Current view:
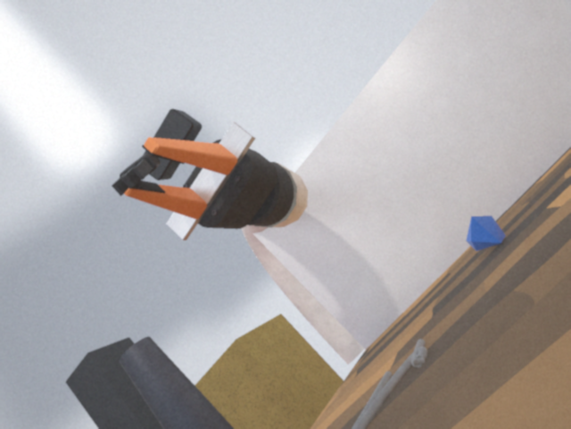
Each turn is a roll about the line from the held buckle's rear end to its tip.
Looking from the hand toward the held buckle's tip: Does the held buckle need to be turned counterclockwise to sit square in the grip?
No
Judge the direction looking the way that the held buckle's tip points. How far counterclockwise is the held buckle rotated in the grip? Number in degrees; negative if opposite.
19
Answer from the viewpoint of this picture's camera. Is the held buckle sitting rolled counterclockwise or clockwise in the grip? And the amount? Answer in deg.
Clockwise, 19°
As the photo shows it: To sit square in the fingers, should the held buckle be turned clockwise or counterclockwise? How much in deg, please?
Counterclockwise, 19°
